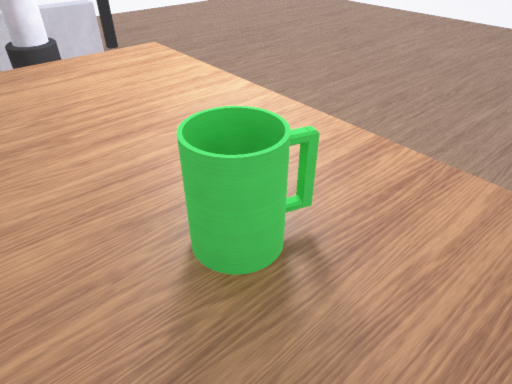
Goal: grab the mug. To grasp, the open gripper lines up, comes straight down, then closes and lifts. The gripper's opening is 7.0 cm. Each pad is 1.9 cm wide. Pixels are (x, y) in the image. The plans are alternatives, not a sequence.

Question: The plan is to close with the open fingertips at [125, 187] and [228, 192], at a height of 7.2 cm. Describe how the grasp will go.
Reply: A finger hits the mug on the way in.

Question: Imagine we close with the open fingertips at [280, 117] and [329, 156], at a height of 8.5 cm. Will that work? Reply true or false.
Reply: true

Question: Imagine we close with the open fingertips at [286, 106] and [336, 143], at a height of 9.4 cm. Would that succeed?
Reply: No.

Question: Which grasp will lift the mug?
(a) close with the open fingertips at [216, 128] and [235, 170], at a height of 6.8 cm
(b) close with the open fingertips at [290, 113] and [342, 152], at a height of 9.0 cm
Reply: (a)

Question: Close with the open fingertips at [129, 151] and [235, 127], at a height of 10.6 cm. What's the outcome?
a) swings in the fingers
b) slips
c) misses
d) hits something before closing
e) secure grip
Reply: c

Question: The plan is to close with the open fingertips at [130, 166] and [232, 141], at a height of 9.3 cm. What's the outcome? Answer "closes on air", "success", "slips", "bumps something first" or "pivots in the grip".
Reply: success

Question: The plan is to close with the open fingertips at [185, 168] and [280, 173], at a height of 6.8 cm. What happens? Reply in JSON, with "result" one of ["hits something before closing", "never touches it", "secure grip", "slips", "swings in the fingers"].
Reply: {"result": "hits something before closing"}

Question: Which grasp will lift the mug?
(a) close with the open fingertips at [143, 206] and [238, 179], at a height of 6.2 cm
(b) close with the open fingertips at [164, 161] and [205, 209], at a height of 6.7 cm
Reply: (a)
